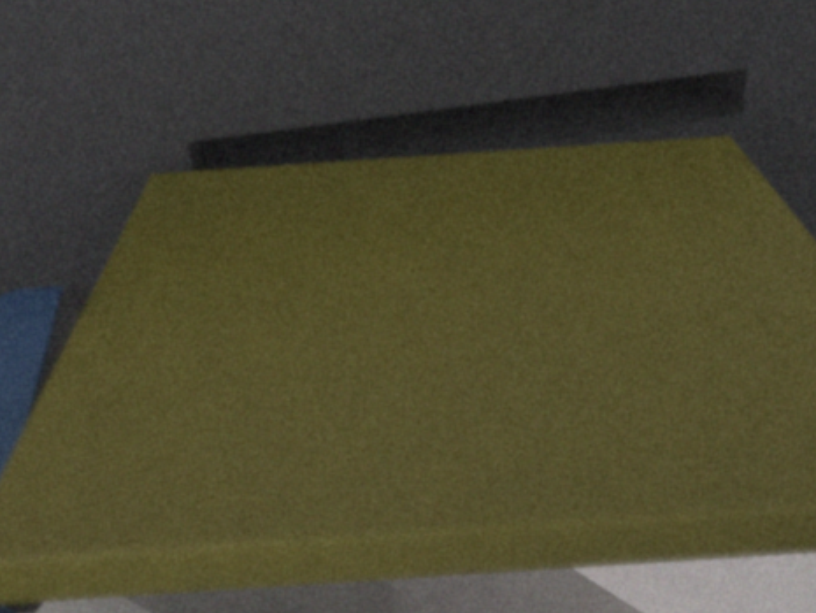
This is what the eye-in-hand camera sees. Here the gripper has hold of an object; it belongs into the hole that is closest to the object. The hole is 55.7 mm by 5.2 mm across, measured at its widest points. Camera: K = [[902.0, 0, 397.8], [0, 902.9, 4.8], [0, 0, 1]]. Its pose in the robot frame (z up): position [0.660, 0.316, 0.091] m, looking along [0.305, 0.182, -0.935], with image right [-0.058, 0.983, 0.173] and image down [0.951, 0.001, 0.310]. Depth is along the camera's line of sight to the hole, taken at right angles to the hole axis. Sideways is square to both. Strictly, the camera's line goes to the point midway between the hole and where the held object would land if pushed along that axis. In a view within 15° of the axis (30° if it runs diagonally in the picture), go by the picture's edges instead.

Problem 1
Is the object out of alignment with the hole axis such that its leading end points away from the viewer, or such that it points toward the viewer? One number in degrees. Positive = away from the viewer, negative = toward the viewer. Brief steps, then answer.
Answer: Leading end at [440, 168]
30 mm back along its center line: [470, 404]
If it were straight, that would be at [545, 401]
The difference has a component of 27.6 px toward the viewer
At about 12.6 px/mm, that's 27.6 / 12.6 = 2.2 mm
Its back end leans asin(2.2 / 30) = 4° that way, so its leading end points away from the viewer
=> 4
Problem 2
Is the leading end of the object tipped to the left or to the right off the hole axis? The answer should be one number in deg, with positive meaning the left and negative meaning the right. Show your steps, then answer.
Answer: Leading end at [440, 168]
30 mm back along its center line: [470, 404]
If it were straight, that would be at [545, 401]
The difference has a component of 67.8 px to the left
At about 16.22 px/mm, that's 67.8 / 16.22 = 4.2 mm
Its back end leans asin(4.2 / 30) = 8° that way, so its leading end points to the right
=> -8
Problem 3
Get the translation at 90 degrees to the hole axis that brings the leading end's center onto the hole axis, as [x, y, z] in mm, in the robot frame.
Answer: [-2.0, 4.8, 0.0]
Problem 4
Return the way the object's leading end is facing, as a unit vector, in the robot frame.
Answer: [0.00, 0.16, -0.99]
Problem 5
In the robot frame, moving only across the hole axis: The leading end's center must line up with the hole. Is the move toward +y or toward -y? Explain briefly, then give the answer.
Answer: Move to the right ≈ 5.2 mm, along [-0.49, 0.87, 0.00]
Move away from the viewer ≈ 0.6 mm, along [0.87, 0.49, 0.00]
y: 5.2 × 0.87 + 0.6 × 0.49 = 4.8 mm
=> +y
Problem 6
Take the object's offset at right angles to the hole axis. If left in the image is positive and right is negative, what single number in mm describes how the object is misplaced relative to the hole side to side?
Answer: +5.2 mm
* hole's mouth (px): [480, 127]
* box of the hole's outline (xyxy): [187, 68, 746, 191]
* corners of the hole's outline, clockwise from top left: [187, 142], [746, 68], [743, 115], [195, 191]
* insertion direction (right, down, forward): [-0.17, -0.31, 0.93]
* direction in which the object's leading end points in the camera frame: [-0.02, -0.31, 0.95]
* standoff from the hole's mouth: 4.3 mm
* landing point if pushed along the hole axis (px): [431, 147]
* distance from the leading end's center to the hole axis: 5.2 mm
